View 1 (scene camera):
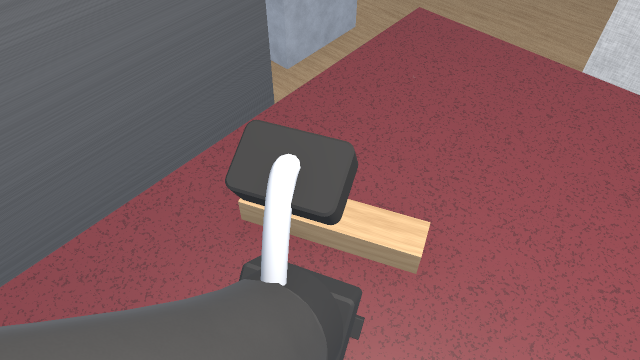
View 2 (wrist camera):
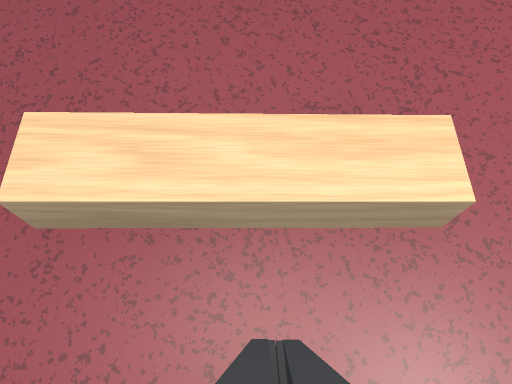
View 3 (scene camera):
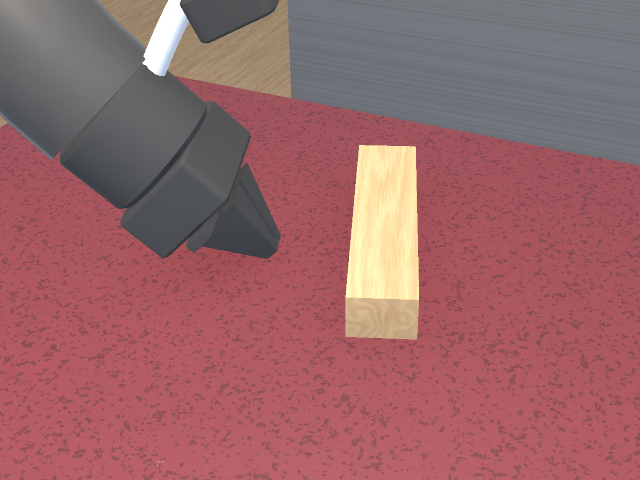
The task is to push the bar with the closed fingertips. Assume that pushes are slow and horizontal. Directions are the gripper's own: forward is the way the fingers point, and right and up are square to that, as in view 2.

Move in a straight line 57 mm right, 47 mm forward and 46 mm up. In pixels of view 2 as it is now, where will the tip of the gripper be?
(411, 175)

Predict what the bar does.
It slides, and turns counterclockwise by about 15° (seen from above).
